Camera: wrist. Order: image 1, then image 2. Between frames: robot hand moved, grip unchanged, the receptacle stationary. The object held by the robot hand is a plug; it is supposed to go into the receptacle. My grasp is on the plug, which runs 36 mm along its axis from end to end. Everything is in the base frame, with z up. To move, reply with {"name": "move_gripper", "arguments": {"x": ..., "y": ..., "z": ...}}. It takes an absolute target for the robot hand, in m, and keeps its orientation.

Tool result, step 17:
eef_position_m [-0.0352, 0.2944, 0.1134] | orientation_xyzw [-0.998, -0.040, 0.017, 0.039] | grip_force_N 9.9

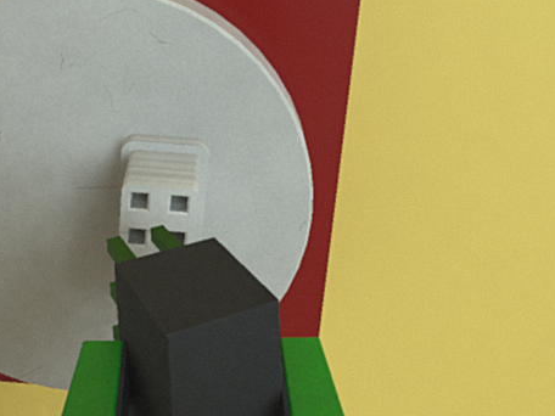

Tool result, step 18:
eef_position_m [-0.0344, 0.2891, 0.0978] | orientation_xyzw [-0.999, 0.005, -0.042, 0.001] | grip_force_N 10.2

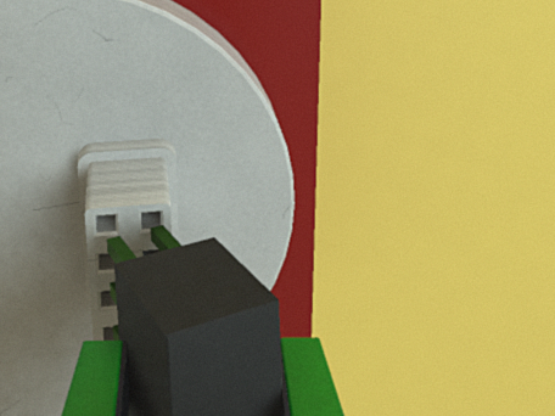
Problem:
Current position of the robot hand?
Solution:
[-0.0344, 0.2891, 0.0978]
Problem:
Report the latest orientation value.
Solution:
[-0.999, 0.005, -0.042, 0.001]
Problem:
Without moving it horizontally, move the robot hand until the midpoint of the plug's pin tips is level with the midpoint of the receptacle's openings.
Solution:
{"name": "move_gripper", "arguments": {"x": -0.0344, "y": 0.2891, "z": 0.0926}}
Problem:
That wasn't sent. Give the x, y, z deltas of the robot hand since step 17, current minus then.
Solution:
[0.0008, -0.0053, -0.0156]
